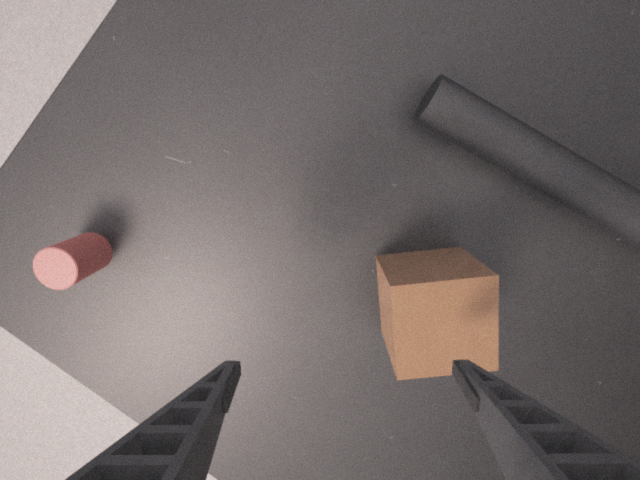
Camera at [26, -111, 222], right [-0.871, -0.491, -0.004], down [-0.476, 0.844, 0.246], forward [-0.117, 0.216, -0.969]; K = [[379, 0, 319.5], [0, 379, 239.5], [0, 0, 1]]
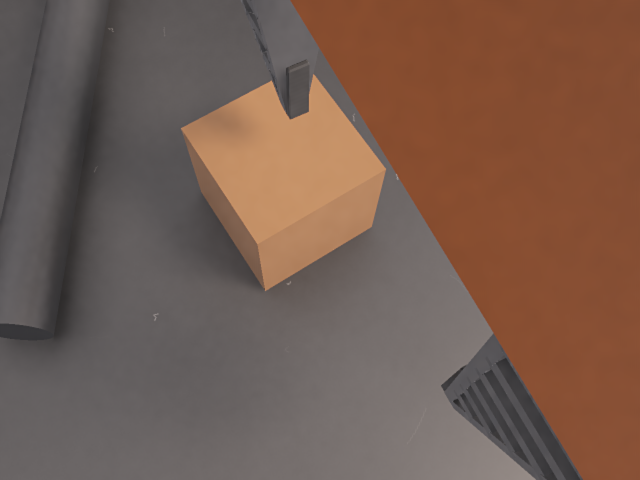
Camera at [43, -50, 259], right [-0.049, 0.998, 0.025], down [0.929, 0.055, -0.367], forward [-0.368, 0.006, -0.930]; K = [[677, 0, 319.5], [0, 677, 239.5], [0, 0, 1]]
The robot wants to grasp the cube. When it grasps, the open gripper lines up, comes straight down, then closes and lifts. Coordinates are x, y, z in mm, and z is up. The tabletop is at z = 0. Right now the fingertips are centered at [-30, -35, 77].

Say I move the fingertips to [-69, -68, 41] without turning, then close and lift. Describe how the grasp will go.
It's held firmly, and lifts cleanly.
